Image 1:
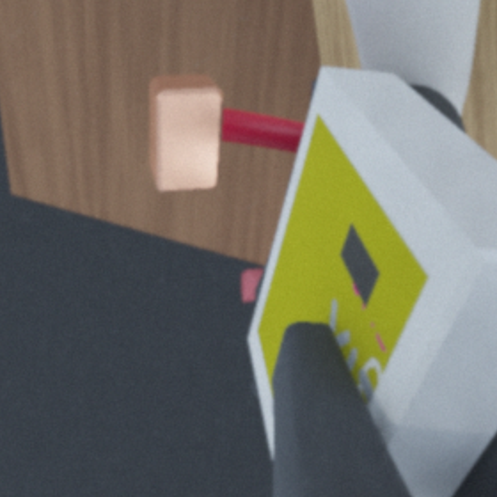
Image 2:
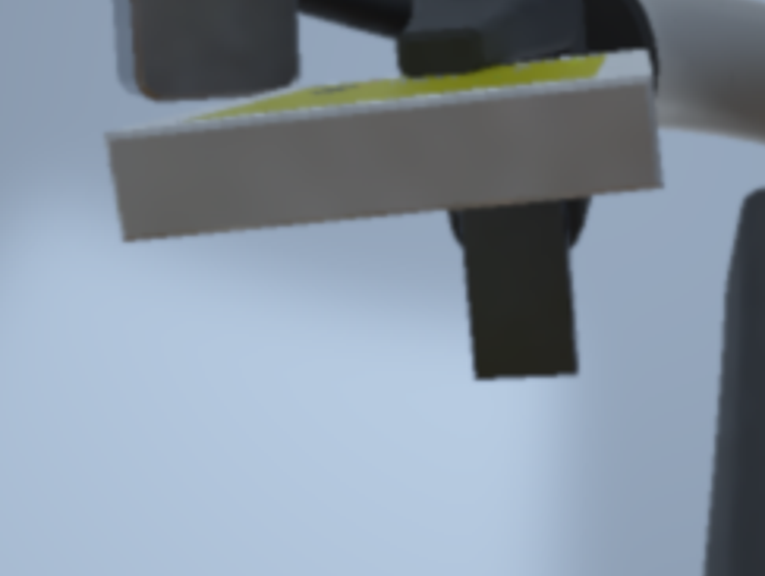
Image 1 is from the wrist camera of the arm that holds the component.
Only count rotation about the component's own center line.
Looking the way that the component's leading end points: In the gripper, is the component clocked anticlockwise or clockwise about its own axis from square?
Clockwise
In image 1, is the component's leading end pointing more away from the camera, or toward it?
Away
